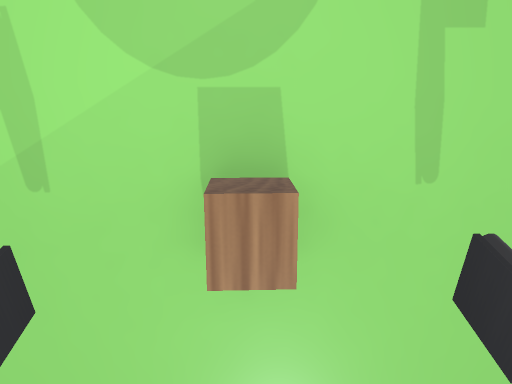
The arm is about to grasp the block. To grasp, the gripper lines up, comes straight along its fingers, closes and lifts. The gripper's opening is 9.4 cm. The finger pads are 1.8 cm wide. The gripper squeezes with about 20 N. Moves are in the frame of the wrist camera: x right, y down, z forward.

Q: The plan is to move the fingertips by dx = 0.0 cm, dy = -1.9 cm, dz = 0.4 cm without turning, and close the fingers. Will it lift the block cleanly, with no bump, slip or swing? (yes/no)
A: yes
